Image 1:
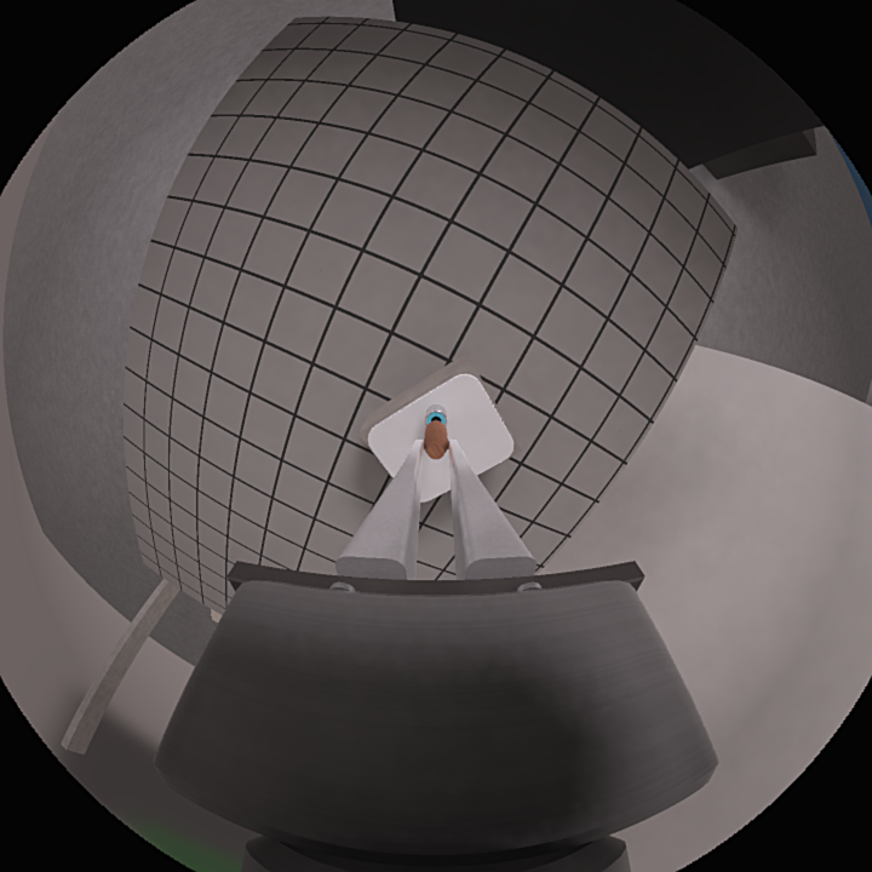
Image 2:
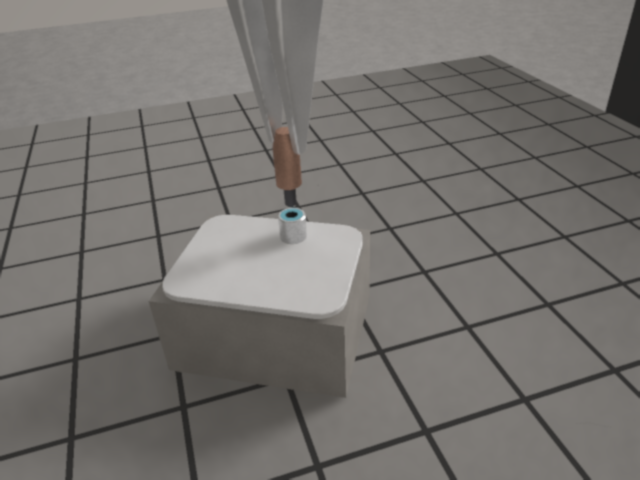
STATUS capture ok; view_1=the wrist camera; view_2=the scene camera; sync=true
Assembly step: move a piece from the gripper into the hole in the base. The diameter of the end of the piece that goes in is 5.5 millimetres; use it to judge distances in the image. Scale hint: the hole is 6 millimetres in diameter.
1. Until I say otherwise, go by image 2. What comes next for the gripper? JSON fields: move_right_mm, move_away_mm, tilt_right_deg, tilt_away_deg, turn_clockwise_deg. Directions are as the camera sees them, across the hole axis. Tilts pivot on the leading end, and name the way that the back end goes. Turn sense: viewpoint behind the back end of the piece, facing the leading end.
{"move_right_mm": 0.0, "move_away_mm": -0.2, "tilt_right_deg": 0, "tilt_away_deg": 0, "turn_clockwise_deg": 0}
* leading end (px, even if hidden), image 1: (435, 424)
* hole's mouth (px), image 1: (436, 421)
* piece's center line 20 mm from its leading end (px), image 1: (436, 438)
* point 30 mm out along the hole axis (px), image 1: (436, 442)
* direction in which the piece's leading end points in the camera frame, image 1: [0.00, -0.38, 0.93]
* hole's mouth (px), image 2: (291, 214)
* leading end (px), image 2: (290, 204)
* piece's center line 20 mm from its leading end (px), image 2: (287, 165)
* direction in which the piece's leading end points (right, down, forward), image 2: [0.05, 0.81, 0.58]
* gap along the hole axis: 0.0051 m
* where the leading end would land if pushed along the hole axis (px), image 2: (291, 214)
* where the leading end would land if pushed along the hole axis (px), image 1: (435, 420)
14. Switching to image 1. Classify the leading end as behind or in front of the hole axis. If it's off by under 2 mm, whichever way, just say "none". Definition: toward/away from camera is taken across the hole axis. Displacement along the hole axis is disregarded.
none
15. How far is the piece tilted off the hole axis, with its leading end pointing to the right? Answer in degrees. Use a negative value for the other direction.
0.0
